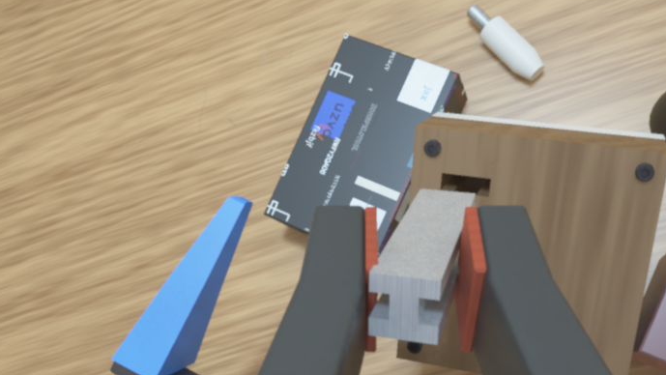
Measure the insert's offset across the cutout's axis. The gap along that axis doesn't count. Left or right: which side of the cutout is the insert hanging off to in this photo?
right
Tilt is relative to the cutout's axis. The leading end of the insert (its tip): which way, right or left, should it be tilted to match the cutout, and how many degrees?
Right, 2°
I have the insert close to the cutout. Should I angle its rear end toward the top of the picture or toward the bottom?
Top
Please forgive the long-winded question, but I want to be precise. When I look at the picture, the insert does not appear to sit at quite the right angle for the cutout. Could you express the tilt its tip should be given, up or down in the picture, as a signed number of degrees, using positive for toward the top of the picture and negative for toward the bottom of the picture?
-6°
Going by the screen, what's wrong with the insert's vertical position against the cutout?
It's high
